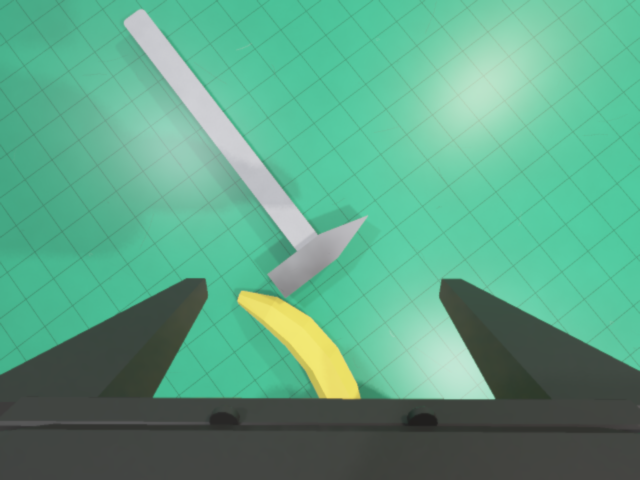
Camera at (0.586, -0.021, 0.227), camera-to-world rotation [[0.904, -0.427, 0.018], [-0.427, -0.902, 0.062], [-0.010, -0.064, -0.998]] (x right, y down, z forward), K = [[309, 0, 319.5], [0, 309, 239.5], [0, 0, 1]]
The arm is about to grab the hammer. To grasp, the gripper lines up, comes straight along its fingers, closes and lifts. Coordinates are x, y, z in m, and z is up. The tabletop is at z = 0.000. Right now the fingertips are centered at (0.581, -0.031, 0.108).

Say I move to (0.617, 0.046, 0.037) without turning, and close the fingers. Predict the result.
The fingers miss it, and close on air.

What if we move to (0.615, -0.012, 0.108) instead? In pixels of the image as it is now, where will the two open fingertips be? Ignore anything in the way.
(267, 204) and (497, 204)

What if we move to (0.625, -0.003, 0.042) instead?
(294, 204) and (442, 204)

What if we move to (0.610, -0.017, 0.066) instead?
(277, 233) and (447, 233)

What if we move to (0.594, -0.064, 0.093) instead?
(280, 342) and (489, 343)

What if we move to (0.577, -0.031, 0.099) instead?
(206, 289) and (422, 289)

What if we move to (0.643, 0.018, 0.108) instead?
(298, 108) and (523, 107)

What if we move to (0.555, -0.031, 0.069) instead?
(190, 301) and (365, 302)

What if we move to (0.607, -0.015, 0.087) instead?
(263, 227) and (459, 227)
